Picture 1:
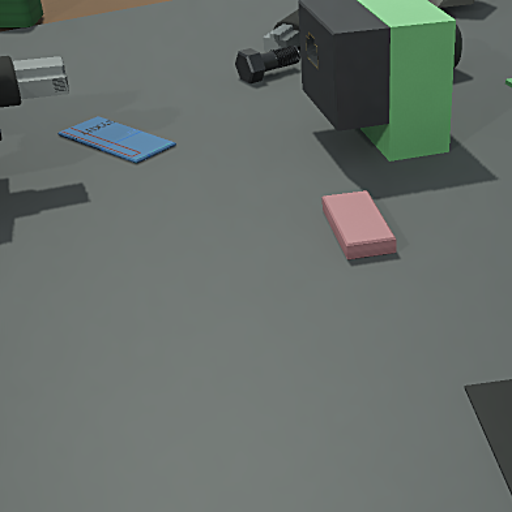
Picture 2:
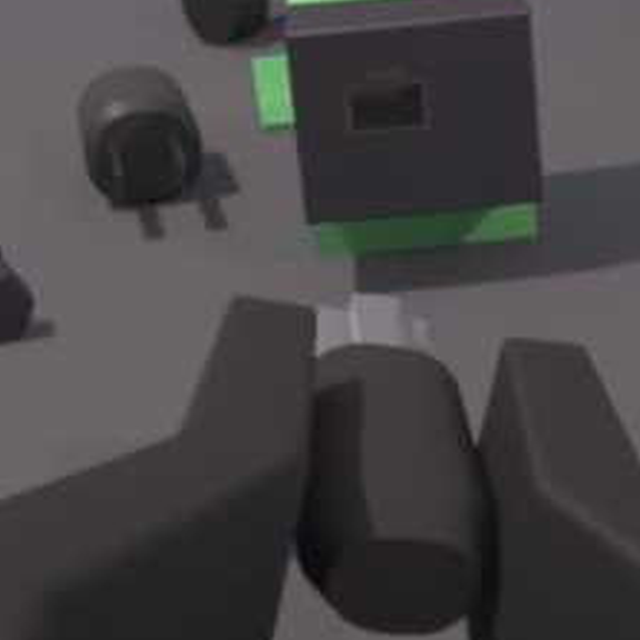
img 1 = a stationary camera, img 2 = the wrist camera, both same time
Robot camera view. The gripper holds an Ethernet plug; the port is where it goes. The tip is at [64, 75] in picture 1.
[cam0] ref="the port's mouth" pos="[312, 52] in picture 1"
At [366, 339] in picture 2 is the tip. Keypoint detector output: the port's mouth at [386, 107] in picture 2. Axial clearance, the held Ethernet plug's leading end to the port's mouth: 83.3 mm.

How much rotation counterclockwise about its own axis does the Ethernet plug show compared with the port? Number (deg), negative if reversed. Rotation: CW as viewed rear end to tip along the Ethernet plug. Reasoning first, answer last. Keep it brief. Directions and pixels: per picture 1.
Across its tip, its midline runs from [63, 63] to [66, 86]
Matched to the port, that would run from [62, 61] to [67, 87]
So it's rolled about 16° clockwise
=> -16
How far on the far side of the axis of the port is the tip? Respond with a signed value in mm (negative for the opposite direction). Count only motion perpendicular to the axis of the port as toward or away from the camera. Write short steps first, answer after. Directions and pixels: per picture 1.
Picture 1: tip at [64, 75], port at [312, 52]
Picture 2: tip at [366, 339], port at [386, 107]
Let g be the gap along the axis, d the offset away from picture 1's camera, and s the offset downward in picture 1
s ≈ -1.4 mm
In picture 1 it looks 81.2 mm out along the axis: 0.96 g + 0.27 d = 81.2
In picture 2 it looks -4.0 mm across the axis (right is positive): -0.93 d + 0.36 s = -4.0
Solving: g = 83.5 mm, d = 3.8 mm
=> 3.8
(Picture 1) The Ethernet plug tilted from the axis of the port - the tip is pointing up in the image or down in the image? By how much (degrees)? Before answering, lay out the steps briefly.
Tip at [64, 75]
10 mm back along its center line: [32, 78]
If it were straight, that would be at [32, 78]
The difference has a component of 0.1 px up in the image
At about 3.24 px/mm, that's 0.1 / 3.24 = 0.0 mm
Its rear end leans asin(0.0 / 10) = 0° that way
=> 0 degrees
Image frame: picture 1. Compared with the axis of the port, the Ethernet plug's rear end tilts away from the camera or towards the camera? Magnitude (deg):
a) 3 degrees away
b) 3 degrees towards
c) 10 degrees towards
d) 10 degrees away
b
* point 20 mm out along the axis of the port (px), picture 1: [257, 58]
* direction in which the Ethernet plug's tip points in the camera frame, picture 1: [0.90, -0.22, 0.39]
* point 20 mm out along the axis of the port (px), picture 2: [389, 147]
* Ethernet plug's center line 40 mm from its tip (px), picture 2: [396, 540]
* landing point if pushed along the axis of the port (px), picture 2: [362, 109]
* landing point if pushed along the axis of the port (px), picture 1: [308, 48]
